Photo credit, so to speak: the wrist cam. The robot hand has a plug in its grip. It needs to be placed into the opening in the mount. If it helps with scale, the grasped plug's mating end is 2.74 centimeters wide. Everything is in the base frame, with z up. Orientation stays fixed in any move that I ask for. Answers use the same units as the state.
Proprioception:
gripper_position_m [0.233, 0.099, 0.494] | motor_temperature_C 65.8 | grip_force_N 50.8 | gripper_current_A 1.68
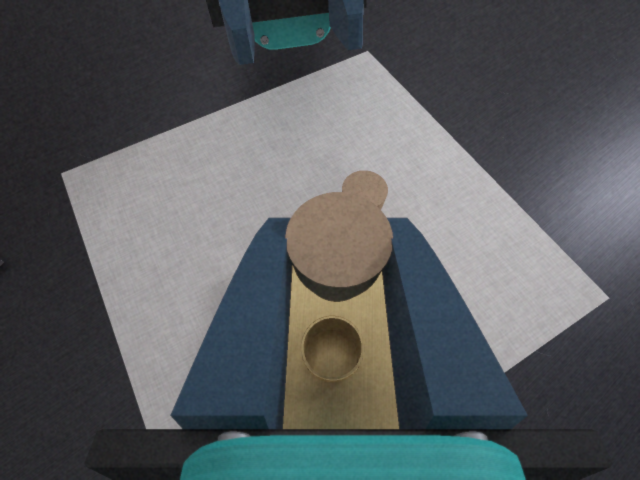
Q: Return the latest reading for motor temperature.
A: 65.8 C
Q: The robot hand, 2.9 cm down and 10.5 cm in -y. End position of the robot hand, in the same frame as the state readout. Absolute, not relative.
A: [0.233, -0.006, 0.465]
